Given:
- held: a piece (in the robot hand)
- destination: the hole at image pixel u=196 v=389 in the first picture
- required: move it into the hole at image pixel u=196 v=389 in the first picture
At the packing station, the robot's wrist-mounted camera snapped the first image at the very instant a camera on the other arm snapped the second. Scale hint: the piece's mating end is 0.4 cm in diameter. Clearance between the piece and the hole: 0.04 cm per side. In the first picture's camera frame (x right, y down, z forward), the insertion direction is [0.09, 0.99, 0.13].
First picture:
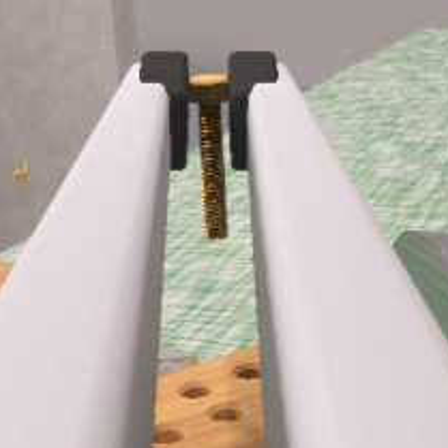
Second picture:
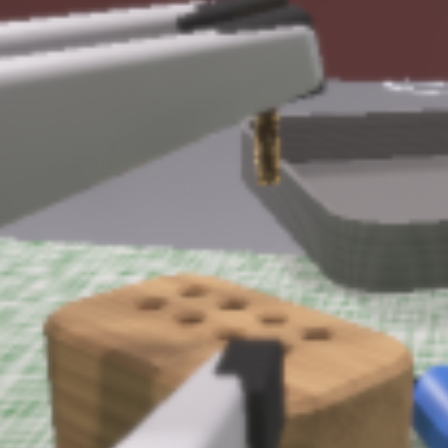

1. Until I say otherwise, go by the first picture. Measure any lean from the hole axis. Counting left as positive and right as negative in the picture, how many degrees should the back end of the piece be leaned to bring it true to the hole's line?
2°

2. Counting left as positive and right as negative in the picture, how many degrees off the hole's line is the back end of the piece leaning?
-2°

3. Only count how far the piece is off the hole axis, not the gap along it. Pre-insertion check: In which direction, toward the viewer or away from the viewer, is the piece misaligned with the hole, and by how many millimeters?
Toward the viewer, 2 mm
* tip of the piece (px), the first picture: [216, 237]
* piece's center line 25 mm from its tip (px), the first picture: [208, 81]
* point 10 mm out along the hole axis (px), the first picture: [190, 330]
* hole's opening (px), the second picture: [273, 318]
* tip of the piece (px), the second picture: [268, 182]
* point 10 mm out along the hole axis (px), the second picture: [272, 263]
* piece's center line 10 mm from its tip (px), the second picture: [266, 121]
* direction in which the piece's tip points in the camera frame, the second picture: [-0.02, 0.91, 0.42]
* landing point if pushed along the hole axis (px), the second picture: [271, 330]
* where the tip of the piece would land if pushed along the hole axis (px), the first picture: [230, 390]

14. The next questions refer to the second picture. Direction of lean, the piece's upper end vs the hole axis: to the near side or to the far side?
near side

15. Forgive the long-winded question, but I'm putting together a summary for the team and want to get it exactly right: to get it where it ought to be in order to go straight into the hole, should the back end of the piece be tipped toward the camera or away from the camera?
Away
